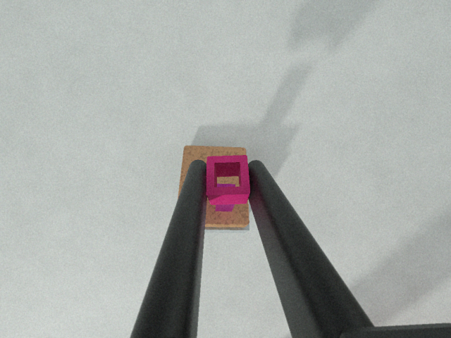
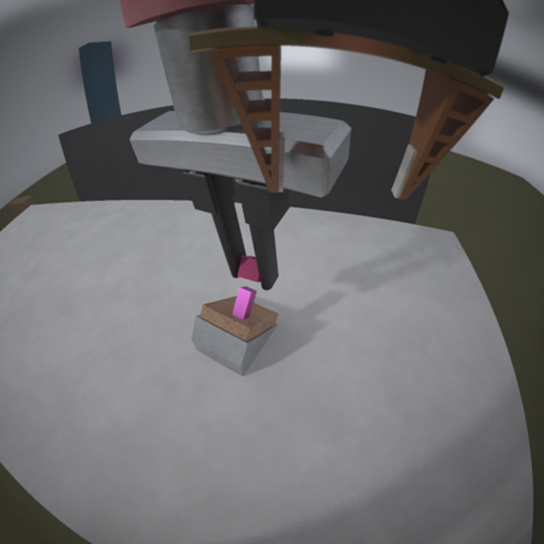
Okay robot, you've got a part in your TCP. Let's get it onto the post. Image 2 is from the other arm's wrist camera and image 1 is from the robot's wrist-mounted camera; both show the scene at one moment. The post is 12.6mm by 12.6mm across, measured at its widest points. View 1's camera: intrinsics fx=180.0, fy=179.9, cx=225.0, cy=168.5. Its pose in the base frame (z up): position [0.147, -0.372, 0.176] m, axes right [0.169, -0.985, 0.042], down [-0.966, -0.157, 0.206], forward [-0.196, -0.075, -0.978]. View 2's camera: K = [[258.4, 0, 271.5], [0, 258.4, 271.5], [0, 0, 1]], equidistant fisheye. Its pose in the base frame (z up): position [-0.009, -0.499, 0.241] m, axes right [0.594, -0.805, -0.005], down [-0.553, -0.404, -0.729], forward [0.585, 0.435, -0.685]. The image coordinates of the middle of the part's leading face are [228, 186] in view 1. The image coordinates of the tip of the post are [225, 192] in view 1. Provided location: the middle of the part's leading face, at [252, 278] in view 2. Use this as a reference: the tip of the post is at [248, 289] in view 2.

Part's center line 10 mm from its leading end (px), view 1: [227, 180]
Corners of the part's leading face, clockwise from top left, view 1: [210, 171], [244, 170], [247, 203], [210, 205]
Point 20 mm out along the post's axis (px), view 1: [227, 182]
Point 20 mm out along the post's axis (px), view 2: [254, 268]
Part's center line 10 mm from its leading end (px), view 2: [254, 268]
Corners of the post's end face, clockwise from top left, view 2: [239, 287], [246, 286], [257, 290], [251, 292]
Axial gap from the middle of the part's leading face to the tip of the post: 11 mm
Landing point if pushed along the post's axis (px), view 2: [249, 289]
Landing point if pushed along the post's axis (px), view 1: [226, 192]
